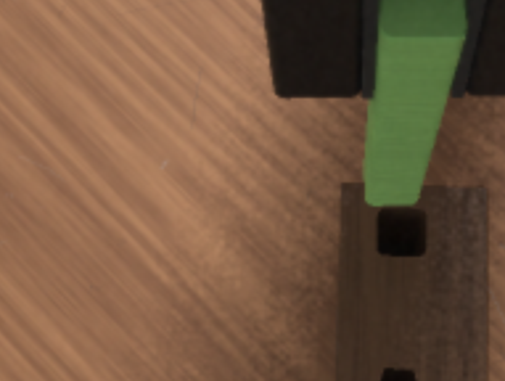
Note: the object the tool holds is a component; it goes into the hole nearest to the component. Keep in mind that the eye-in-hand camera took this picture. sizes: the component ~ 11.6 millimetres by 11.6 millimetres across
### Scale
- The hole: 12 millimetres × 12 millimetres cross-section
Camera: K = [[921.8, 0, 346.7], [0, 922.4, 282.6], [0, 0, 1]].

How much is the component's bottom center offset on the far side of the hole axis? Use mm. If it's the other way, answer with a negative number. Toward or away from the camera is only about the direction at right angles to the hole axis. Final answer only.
5
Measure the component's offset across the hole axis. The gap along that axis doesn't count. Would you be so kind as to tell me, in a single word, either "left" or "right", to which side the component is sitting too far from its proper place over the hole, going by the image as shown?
left
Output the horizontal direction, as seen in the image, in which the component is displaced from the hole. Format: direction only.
left
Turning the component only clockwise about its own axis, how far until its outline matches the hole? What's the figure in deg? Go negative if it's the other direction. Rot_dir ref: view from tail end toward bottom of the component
3
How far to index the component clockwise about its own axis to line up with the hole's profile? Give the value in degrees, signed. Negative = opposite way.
3
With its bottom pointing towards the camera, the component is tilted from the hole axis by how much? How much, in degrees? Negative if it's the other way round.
0
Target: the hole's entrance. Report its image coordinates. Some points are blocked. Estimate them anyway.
(401,232)
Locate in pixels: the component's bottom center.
(390,180)
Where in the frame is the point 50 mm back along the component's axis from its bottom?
(407,87)
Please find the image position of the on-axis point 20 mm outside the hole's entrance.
(407,209)
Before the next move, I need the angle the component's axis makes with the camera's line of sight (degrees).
18 deg
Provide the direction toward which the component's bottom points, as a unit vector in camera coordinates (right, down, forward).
[-0.01, 0.19, 0.98]
